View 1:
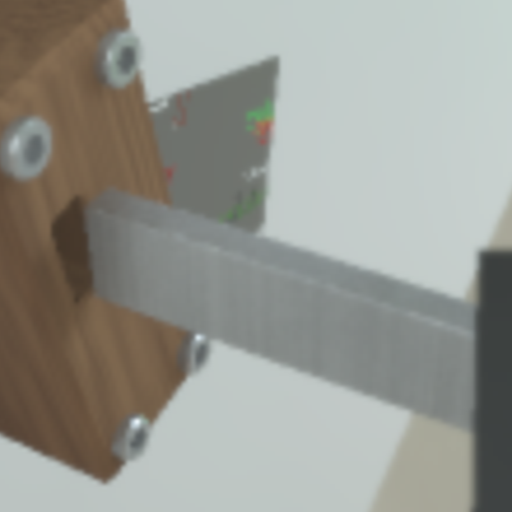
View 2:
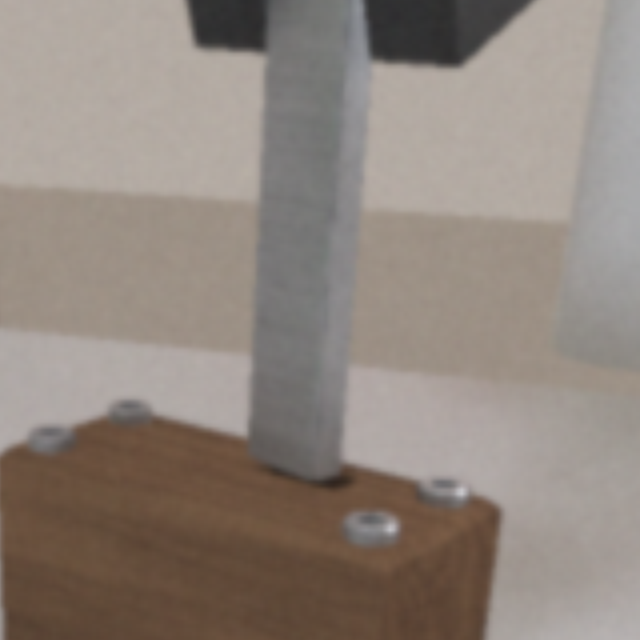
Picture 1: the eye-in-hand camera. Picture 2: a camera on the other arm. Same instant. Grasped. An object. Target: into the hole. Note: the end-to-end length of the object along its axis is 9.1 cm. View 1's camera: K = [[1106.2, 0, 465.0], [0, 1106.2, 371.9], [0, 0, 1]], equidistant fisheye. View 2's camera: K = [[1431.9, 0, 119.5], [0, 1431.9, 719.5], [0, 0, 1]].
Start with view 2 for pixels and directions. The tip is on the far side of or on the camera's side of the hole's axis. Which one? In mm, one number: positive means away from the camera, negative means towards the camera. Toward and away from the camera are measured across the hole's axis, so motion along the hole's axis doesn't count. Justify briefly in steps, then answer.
View 2: tip at (293, 464), hole at (303, 472)
View 1: tip at (103, 243), hole at (79, 252)
Let g be the gap along the axis, d the offset away from view 2's camera, and s the offset to the right in view 2
s ≈ -1.4 mm
In view 2 it looks 1.0 mm out along the axis: 0.95 g + 0.32 d = 1.0
In view 1 it looks -1.9 mm across the axis (down is positive): 1.0 d - 0.03 s = -1.9
Solving: g = 1.7 mm, d = -1.9 mm
=> -1.9

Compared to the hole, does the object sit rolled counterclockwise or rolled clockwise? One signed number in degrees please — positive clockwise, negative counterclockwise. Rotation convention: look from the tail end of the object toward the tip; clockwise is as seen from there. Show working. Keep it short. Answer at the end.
Across its tip, its midline runs from (278, 468) to (307, 460)
Matched to the hole, that would run from (281, 469) to (304, 459)
So it's rolled about 13° clockwise
=> 13

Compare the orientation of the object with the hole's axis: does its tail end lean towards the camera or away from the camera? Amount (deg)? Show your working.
If it were straight, the object would be seen about 72° from end-on
It's seen about 72° from end-on
Its tail end leans 72 - 72 = 0°
=> 0°

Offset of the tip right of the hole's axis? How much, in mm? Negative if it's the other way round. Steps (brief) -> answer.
Tip at (293, 464), hole at (303, 472)
Gap along the axis ≈ 1.7 mm
Pushed straight in, it lands at (292, 477)
Its miss has a component of 11.2 px left
Scale that way ≈ 7.8 px/mm
Offset = 11.2 / 7.8 = 1.4 mm
=> -1.4
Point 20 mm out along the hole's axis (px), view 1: (221, 302)
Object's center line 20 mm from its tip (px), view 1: (247, 292)
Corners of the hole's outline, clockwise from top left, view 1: (79, 196), (105, 276), (80, 305), (51, 226)
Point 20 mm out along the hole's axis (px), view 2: (313, 316)
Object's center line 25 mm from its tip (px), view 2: (305, 262)
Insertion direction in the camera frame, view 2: [0.00, 0.88, 0.48]
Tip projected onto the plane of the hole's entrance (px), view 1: (91, 239)
